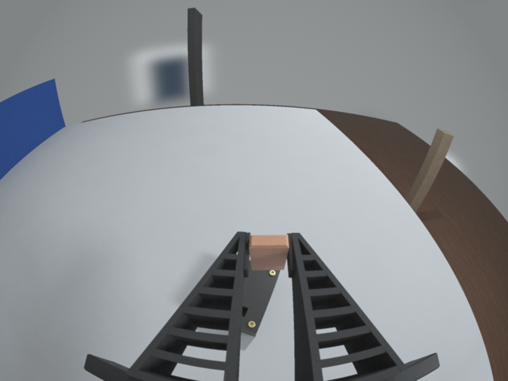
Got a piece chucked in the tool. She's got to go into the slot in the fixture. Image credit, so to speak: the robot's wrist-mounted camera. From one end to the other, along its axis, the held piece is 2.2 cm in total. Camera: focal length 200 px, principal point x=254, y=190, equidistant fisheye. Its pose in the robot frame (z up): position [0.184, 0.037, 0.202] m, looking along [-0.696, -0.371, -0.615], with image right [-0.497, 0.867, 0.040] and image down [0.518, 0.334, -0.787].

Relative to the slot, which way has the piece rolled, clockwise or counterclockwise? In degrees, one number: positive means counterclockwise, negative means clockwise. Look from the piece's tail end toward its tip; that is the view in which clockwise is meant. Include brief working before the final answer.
Across its tip, its midline runs from x=253, y=265 to x=281, y=264
Matched to the slot, that would run from x=254, y=260 to x=281, y=268
So it's rolled about 19° counterclockwise
Answer: +19
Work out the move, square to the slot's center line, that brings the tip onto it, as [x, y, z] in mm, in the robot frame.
[6.9, -15.2, 0.0]
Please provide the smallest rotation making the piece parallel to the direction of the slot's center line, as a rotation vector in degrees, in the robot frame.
[-1, -8, 0]
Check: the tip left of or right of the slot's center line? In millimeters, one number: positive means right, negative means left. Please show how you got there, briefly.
Tip at x=267, y=265, slot at x=236, y=308
Gap along the axis ≈ 69.7 mm
Pushed straight in, it lands at x=258, y=311
Its miss has a component of 22.7 px right
Scale that way ≈ 1.37 px/mm
Offset = 22.7 / 1.37 = 16.6 mm
Answer: +16.6
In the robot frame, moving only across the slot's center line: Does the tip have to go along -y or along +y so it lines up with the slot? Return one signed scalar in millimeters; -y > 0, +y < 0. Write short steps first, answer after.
Move right ≈ -16.6 mm, along [-0.48, 0.88, 0.00]
Move farther from the camera ≈ 1.2 mm, along [-0.88, -0.48, 0.00]
y: -16.6 × 0.88 + 1.2 × -0.48 = -15.2 mm
Answer: +15.2
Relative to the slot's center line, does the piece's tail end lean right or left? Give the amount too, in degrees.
left, 4 deg
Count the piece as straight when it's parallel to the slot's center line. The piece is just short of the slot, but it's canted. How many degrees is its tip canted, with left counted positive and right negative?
-4°
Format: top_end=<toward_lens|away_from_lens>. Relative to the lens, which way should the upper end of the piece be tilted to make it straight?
top_end=away_from_lens
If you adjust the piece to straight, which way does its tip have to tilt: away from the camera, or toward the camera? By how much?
Toward the camera, 6 degrees
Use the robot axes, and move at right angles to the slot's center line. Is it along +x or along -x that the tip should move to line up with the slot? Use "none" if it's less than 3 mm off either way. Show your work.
Move right ≈ -16.6 mm, along [-0.48, 0.88, 0.00]
Move farther from the camera ≈ 1.2 mm, along [-0.88, -0.48, 0.00]
x: -16.6 × -0.48 + 1.2 × -0.88 = 6.9 mm
Answer: +x
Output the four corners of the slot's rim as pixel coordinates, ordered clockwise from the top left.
x=228, y=300, x=248, y=308, x=244, y=316, x=224, y=308
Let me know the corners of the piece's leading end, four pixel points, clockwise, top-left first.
x=254, y=260, x=281, y=260, x=281, y=269, x=253, y=269
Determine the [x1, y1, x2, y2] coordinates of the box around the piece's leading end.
[253, 260, 281, 269]
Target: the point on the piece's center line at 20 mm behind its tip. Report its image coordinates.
x=268, y=242
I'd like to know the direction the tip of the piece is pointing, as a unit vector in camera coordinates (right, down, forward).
[0.04, 0.72, 0.70]
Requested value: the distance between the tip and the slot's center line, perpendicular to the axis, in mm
16.6 mm
